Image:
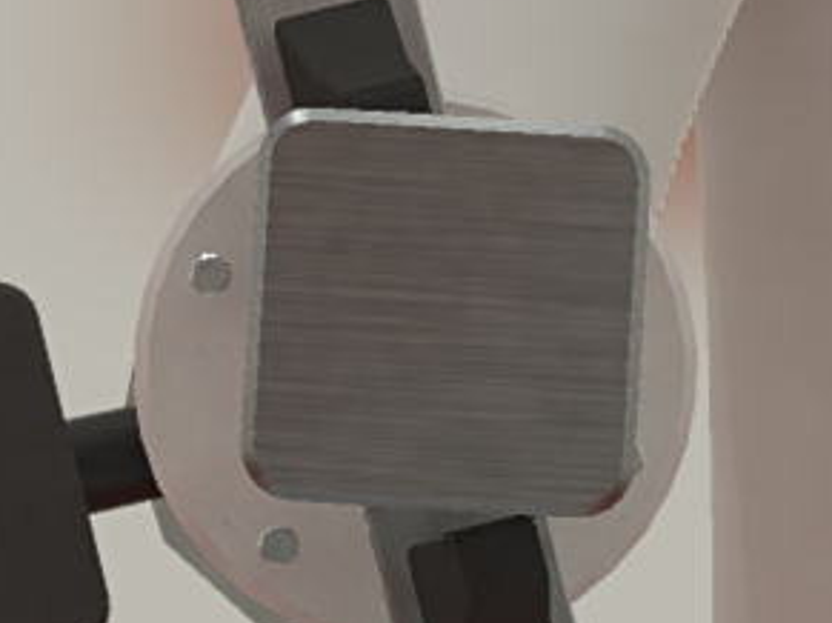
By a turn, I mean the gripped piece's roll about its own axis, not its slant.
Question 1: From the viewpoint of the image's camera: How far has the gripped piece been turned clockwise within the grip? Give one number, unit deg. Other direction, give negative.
18
